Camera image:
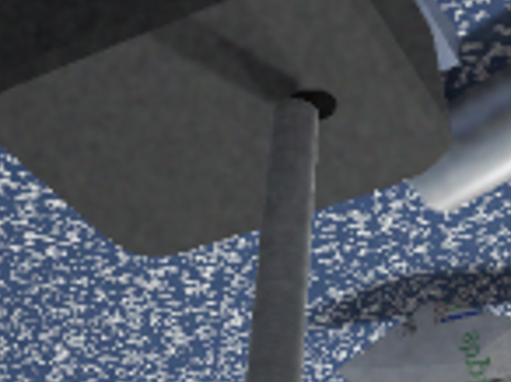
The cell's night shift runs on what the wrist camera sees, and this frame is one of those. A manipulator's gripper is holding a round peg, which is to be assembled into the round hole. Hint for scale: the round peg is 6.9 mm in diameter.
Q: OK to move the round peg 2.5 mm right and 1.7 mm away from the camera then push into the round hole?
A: No. Tilt the round peg's rear end 6 degrees right and 5 degrees away from the camera, pivoting on its tip. Then make that move, and push it straight in.
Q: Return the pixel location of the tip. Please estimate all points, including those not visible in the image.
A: (295, 115)
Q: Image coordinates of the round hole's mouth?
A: (311, 105)
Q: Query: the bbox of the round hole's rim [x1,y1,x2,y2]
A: [285, 88, 336, 122]
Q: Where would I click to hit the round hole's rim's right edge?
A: (337, 104)
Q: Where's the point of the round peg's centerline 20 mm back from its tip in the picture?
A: (287, 218)
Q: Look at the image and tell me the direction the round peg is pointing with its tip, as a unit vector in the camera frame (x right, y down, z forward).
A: [0.02, -0.61, 0.79]
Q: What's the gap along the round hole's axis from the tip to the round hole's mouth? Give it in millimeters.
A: 3.2 mm
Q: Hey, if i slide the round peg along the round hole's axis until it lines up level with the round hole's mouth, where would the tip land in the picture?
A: (294, 99)
